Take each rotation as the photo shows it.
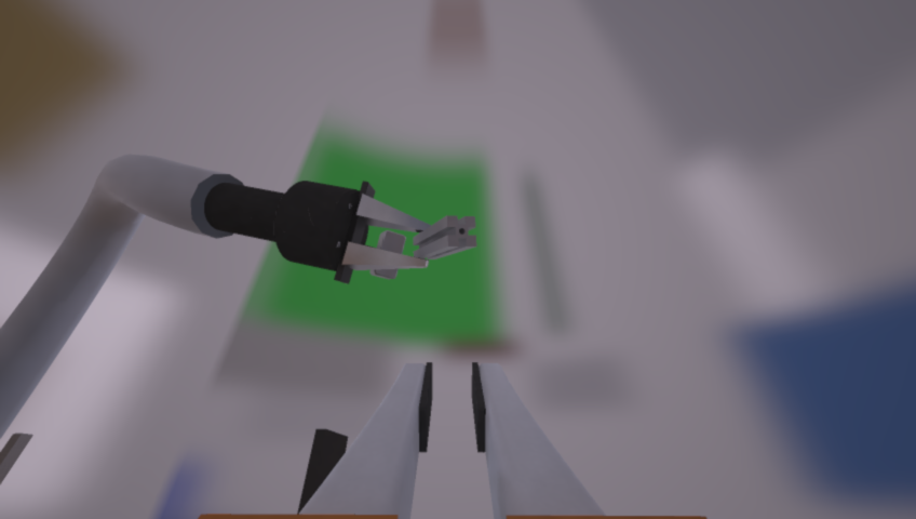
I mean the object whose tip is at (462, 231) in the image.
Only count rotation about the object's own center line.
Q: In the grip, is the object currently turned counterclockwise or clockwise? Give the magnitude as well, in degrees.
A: Counterclockwise, 16°
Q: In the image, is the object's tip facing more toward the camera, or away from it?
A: Toward
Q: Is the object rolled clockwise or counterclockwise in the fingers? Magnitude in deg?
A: Counterclockwise, 16°
